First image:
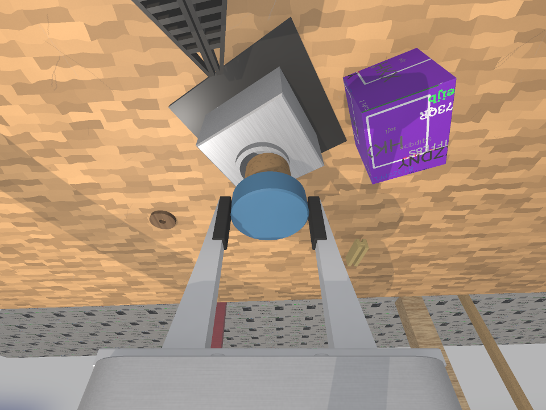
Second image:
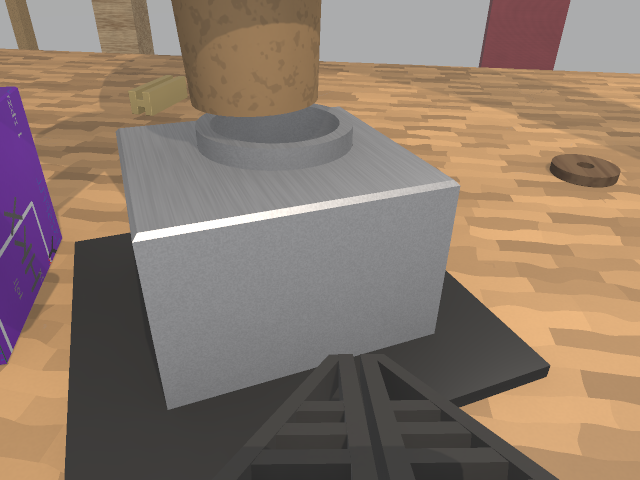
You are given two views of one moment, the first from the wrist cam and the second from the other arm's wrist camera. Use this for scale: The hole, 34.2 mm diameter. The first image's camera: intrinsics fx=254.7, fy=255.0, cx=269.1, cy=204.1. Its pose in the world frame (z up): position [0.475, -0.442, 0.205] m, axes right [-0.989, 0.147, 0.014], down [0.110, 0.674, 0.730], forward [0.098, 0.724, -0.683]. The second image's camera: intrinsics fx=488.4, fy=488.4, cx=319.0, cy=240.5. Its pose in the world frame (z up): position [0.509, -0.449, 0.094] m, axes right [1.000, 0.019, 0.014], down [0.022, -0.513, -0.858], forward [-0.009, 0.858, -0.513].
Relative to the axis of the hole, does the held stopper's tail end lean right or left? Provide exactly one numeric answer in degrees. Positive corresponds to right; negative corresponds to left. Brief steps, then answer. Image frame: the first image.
Leading end at x=267, y=171
30 mm back along its center line: x=269, y=201
If it were straight, that would be at x=268, y=201
The difference has a component of 1.1 px right
At about 1.57 px/mm, that's 1.1 / 1.57 = 0.7 mm
Its tail end leans asin(0.7 / 30) = 1° that way, so its leading end points left
So: 1
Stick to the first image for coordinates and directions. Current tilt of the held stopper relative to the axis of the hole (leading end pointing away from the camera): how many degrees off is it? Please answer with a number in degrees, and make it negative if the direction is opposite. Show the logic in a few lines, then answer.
If it were straight, the held stopper would be seen about 39° from end-on
It's seen about 39° from end-on
Its tail end leans 39 - 39 = 0°
So: 0
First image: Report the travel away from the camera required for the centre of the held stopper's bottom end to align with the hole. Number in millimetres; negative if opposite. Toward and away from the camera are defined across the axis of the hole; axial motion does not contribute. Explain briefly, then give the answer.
The first image: leading end at x=267, y=171, hole at x=262, y=169
The second image: leading end at x=255, y=98, hole at x=275, y=121
Let g be the gap along the axis, d the offset away from the first image's camera, and s the offset to the right in the first image
s ≈ 3.7 mm
In the first image it looks 0.8 mm out along the axis: 0.63 g + 0.78 d - 0.01 s = 0.8
In the second image it looks 5.7 mm out along the axis: 0.96 g + 0.28 d + 0.08 s = 5.7
Solving: g = 7.0 mm, d = -4.5 mm
So: 4.5
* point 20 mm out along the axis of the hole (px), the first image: x=262, y=188
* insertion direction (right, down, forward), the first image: [-0.01, -0.73, 0.68]
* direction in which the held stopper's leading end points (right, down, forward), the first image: [-0.04, -0.73, 0.69]
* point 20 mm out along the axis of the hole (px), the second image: x=272, y=40
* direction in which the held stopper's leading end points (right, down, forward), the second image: [0.01, 0.86, 0.52]
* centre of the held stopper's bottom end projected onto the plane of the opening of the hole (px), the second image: x=256, y=125
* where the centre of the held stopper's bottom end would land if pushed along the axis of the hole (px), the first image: x=267, y=165
